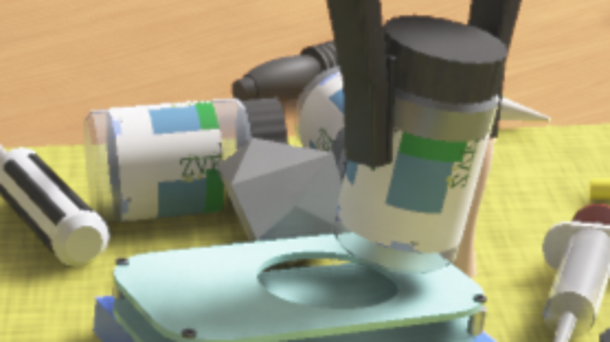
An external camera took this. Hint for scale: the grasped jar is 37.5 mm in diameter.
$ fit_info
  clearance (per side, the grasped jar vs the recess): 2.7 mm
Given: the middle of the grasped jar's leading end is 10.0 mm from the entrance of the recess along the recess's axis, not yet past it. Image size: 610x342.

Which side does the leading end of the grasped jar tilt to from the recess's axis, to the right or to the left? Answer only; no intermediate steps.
Left

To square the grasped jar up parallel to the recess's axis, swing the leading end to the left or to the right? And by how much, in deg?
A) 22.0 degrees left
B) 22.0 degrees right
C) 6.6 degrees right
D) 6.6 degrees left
C

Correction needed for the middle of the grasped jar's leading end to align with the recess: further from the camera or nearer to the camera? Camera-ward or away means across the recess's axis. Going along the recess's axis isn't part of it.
Nearer

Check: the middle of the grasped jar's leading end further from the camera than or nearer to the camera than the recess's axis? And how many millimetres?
Further, 5.5 mm

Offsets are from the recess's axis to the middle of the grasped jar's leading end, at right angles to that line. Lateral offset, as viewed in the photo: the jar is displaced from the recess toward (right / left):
Right

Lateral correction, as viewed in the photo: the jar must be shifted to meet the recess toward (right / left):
Left

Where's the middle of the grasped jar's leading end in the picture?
(393, 247)

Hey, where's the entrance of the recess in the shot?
(328, 279)

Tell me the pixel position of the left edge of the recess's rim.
(256, 271)

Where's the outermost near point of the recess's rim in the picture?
(323, 307)

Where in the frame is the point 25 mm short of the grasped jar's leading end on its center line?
(412, 170)

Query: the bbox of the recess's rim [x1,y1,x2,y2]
[256, 251, 399, 308]

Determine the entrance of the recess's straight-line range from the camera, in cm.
56.3 cm

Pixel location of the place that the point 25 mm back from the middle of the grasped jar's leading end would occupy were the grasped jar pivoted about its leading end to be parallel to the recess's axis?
(402, 167)
